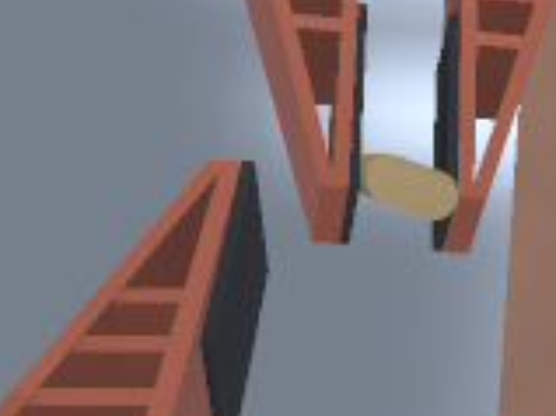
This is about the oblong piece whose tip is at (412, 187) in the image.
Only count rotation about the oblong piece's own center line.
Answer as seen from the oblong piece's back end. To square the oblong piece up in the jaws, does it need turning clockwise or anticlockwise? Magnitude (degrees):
clockwise, 16°
